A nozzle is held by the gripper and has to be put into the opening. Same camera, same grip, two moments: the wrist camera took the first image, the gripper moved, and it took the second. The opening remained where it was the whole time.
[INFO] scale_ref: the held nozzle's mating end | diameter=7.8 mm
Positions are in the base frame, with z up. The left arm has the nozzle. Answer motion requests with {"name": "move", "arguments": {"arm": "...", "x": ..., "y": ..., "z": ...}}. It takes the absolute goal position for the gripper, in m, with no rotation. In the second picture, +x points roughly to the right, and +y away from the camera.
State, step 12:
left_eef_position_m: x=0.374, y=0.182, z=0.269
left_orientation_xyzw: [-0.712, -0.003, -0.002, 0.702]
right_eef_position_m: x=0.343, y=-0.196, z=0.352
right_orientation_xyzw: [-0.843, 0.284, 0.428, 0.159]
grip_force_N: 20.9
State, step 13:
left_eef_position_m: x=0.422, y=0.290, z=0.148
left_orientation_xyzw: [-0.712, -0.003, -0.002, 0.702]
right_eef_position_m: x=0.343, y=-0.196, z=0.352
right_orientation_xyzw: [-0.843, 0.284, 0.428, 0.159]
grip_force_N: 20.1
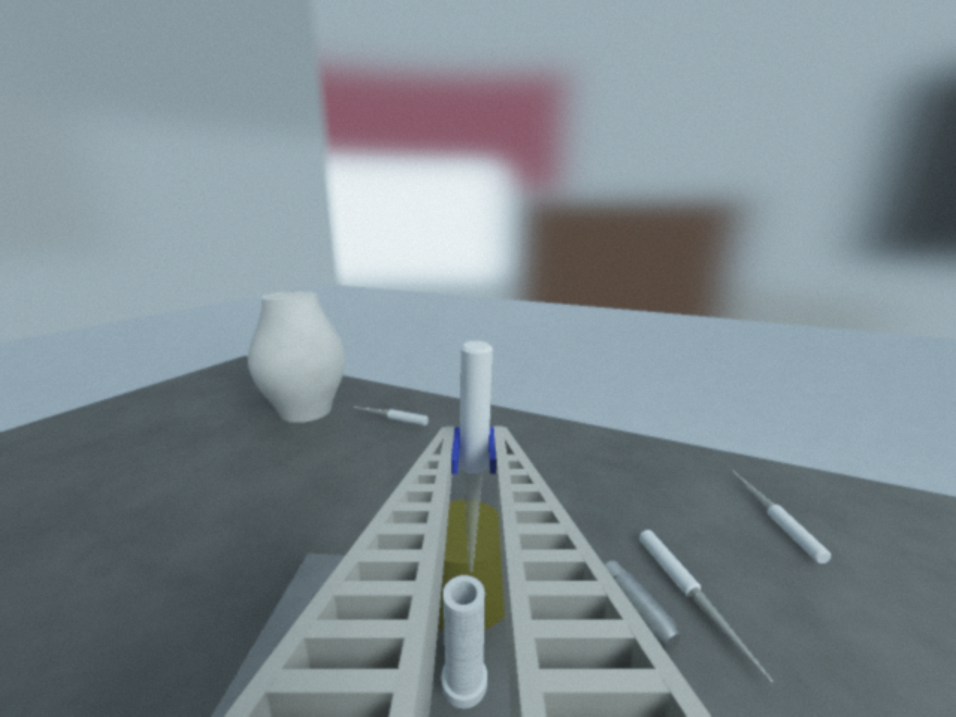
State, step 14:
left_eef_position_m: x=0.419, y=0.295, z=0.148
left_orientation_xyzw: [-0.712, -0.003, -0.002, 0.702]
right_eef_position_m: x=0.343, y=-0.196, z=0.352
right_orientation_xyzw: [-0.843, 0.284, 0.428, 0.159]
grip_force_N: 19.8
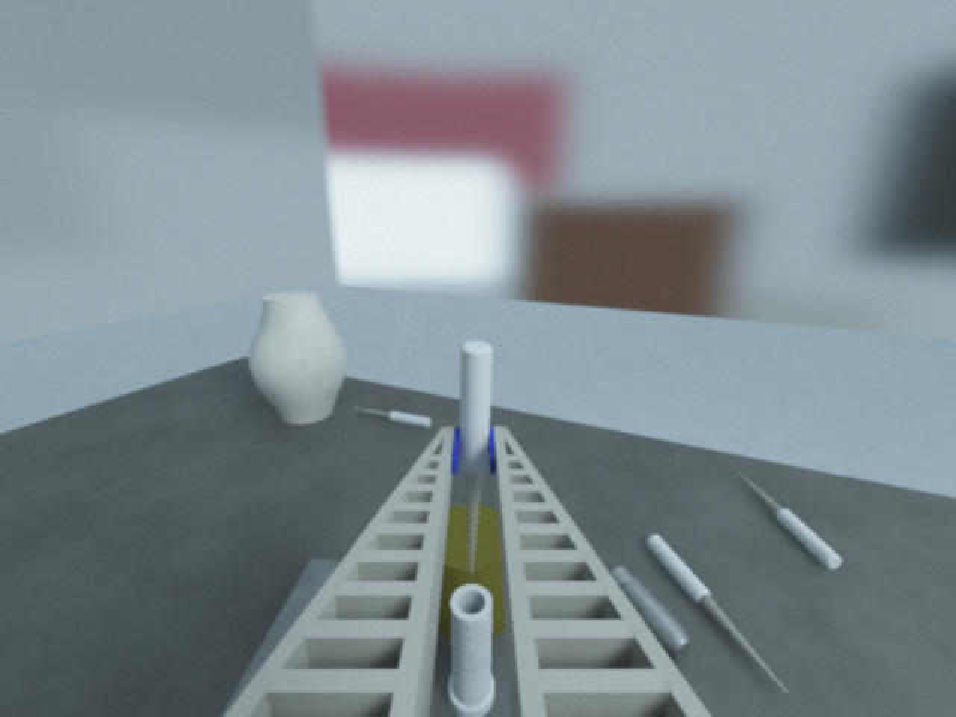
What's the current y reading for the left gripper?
0.295

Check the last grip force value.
19.8 N

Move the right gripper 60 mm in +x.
{"name": "move", "arguments": {"arm": "right", "x": 0.403, "y": -0.196, "z": 0.352}}
